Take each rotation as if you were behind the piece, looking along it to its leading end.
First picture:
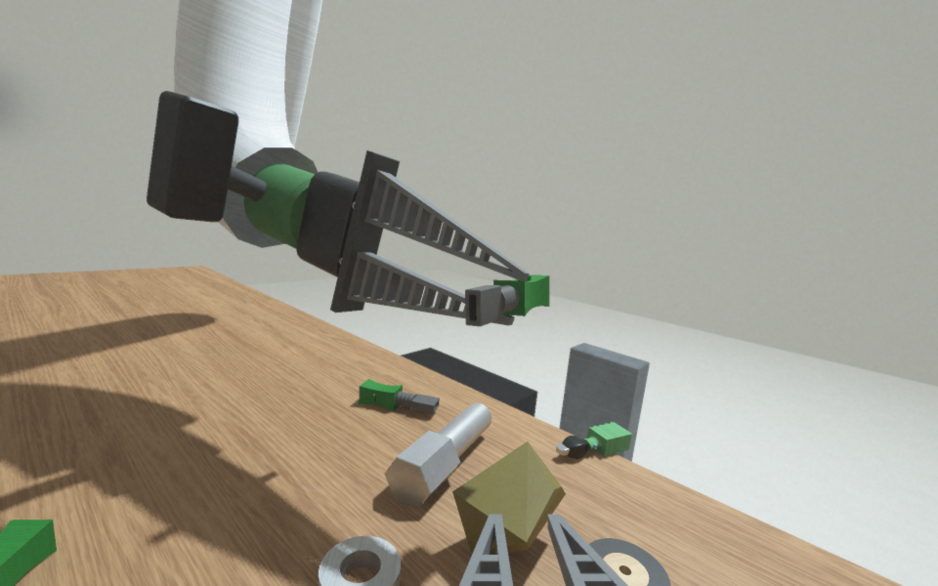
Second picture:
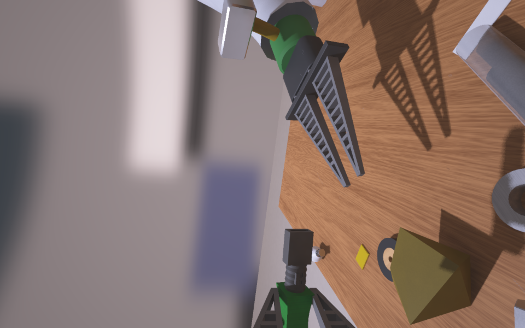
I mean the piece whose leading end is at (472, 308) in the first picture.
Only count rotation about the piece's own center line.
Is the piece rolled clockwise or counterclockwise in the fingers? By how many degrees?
clockwise, 18°
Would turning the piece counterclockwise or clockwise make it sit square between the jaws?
counterclockwise
